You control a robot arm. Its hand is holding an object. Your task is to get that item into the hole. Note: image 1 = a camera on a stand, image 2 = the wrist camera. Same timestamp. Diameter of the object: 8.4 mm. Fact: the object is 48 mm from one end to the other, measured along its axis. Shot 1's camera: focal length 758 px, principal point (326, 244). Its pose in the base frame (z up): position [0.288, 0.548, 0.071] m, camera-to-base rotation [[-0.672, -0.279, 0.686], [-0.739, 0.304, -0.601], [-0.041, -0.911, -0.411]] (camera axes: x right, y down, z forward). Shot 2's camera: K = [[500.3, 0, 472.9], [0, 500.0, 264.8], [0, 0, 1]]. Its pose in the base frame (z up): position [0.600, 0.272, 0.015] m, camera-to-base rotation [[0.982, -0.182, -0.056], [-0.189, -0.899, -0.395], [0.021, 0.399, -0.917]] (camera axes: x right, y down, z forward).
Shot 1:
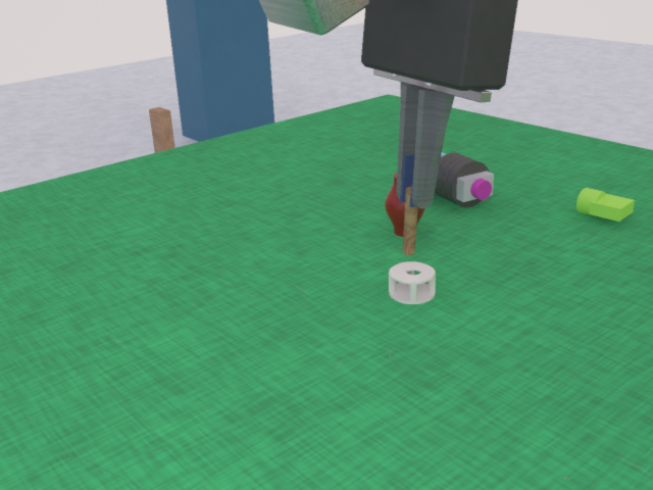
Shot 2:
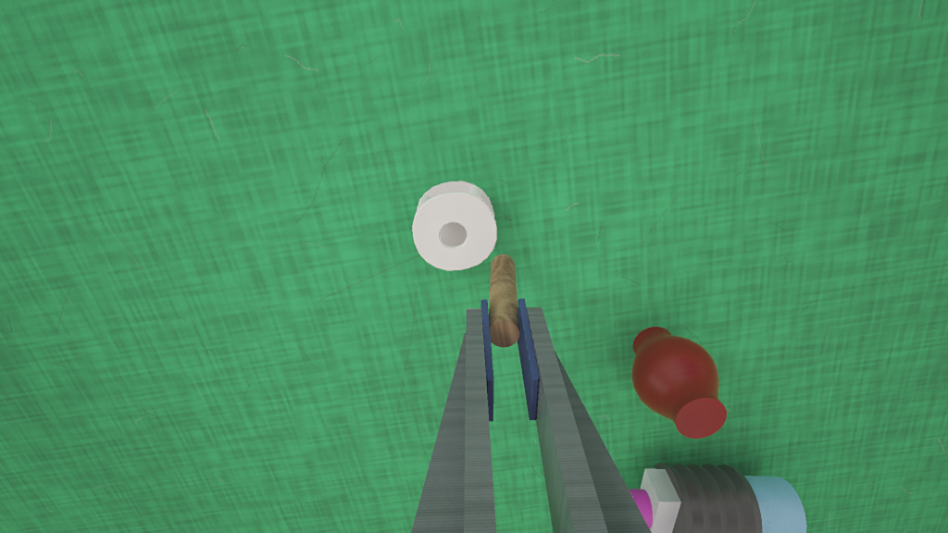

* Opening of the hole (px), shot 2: (453, 235)
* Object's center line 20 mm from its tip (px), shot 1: (410, 228)
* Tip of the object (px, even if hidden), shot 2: (502, 261)

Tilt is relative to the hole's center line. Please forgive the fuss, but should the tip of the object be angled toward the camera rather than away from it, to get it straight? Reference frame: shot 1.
Yes

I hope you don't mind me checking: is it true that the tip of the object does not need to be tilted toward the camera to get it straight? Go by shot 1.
No
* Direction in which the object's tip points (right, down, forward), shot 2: [0.05, -0.41, 0.91]
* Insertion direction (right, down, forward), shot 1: [0.04, 0.91, 0.41]

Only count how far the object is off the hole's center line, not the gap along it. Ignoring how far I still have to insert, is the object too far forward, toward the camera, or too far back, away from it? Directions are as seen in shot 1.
It's too far back.

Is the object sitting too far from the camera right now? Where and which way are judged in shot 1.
Yes
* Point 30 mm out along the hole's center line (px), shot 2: (451, 270)
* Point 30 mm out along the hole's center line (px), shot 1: (414, 229)
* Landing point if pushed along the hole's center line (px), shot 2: (502, 258)

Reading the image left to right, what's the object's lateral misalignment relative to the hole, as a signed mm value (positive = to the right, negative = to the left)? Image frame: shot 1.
-3.5 mm

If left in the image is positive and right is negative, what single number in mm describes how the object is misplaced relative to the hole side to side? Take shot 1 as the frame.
+3.5 mm
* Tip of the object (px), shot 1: (408, 254)
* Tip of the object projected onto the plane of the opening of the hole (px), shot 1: (408, 258)
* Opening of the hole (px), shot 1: (413, 271)

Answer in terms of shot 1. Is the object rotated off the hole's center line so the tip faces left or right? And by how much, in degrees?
3° left

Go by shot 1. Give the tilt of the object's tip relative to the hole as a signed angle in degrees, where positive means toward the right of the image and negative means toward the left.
-3°
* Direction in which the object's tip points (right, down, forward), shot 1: [-0.01, 0.89, 0.46]

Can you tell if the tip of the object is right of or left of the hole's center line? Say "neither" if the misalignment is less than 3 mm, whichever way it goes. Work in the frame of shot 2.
Right

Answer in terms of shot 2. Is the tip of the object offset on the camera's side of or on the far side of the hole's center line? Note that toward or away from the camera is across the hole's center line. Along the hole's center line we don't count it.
Far side

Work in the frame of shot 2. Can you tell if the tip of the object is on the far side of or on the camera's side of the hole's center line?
Far side

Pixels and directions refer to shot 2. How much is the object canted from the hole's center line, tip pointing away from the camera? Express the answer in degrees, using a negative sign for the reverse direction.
0
